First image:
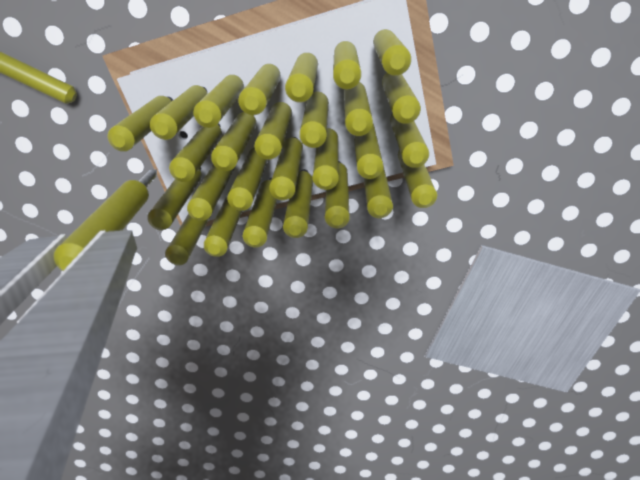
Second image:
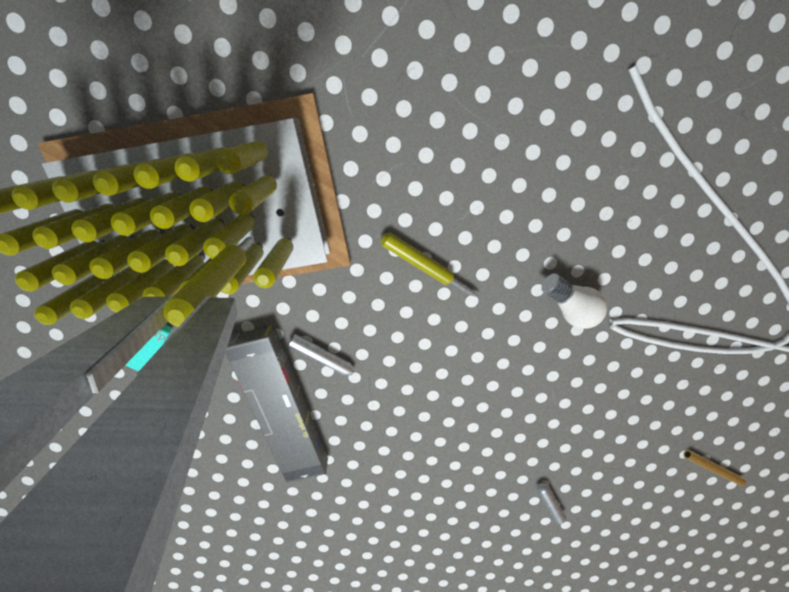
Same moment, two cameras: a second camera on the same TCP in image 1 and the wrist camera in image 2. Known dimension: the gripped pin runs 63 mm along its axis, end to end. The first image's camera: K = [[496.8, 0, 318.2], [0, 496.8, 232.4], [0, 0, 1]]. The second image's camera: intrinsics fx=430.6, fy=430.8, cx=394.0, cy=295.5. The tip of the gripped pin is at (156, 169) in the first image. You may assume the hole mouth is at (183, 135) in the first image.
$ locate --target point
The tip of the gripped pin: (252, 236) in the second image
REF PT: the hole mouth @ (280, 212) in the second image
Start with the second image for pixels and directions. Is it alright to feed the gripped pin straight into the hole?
No. Swing the gripped pin's rear end 2 degrees right and 2 degrees up in the image, pivoting on its tip. Move the gripped pin 0.0022 m right. Then push it straight in.
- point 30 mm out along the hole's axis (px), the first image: (159, 161)
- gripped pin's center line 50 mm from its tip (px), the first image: (93, 237)
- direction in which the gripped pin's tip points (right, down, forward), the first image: [0.00, -0.43, 0.90]
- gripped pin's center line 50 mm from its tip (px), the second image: (197, 294)
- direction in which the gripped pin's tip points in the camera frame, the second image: [0.00, -0.43, 0.90]
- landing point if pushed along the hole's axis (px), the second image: (275, 213)
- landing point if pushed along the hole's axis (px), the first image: (188, 134)
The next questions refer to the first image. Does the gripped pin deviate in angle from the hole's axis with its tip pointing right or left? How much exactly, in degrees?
left, 2 degrees
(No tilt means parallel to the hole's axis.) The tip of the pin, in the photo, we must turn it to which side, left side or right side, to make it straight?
right
